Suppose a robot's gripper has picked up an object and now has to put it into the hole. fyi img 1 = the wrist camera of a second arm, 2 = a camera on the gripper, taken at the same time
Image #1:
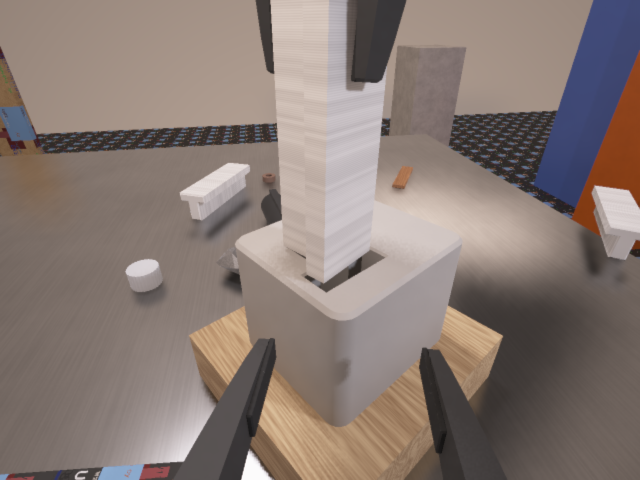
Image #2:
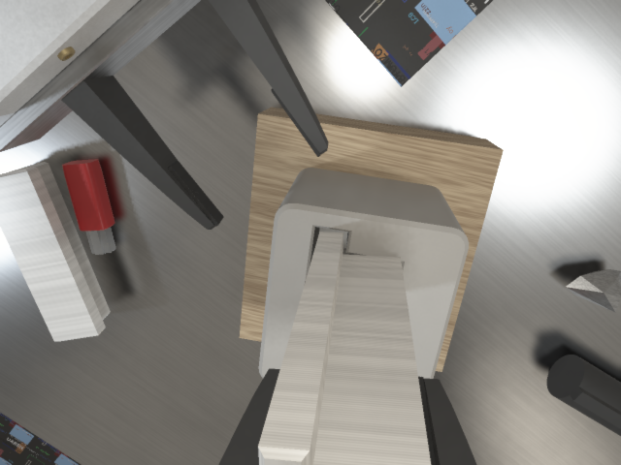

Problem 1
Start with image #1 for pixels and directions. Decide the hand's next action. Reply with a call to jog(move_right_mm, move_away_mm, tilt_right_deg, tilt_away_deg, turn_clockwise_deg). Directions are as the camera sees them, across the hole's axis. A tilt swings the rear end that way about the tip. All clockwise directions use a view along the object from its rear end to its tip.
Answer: jog(3.6, 1.0, -1, 0, 7)
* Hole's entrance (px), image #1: (328, 254)
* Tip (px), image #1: (319, 254)
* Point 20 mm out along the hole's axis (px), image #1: (328, 209)
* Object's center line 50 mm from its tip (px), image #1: (320, 127)
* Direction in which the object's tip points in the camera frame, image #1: [-0.01, 0.86, 0.51]
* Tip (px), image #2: (359, 268)
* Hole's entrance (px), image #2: (353, 275)
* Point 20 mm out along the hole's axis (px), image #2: (351, 302)
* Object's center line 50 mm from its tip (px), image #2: (354, 349)
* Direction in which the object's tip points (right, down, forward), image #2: [0.11, -0.36, 0.93]
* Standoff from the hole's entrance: 0.4 mm
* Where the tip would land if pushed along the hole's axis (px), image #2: (359, 268)
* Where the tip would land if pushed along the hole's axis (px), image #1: (319, 255)

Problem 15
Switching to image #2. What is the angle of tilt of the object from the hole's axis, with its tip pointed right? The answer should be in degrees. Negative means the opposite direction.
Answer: +0.7

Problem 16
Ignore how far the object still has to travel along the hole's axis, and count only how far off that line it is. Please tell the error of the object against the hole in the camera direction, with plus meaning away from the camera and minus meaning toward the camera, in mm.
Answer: -3.0 mm

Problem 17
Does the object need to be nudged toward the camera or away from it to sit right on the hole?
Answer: Away from it
